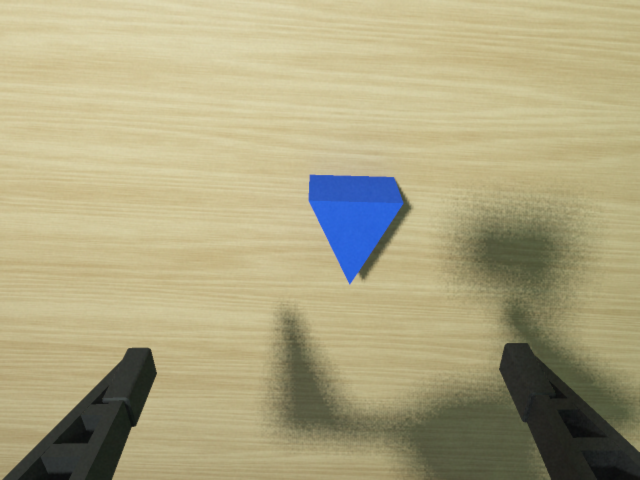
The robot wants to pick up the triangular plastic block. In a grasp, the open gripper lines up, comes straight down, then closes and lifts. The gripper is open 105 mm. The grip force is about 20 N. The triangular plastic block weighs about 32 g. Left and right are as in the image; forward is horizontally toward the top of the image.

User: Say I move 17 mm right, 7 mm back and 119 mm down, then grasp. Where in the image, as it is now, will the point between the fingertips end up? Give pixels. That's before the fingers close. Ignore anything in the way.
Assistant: (355, 207)

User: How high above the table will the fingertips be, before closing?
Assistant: 12 mm

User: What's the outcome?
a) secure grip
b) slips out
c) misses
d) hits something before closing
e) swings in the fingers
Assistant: a

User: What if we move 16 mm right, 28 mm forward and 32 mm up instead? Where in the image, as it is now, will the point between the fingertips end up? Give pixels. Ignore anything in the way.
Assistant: (406, 368)

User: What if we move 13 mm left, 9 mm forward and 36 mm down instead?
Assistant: (289, 268)

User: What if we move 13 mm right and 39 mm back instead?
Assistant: (365, 442)

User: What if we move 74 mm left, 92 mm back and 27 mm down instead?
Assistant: (160, 468)

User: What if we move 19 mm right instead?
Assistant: (390, 357)

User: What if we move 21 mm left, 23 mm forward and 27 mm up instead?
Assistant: (240, 365)

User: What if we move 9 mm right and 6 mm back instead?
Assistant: (357, 373)
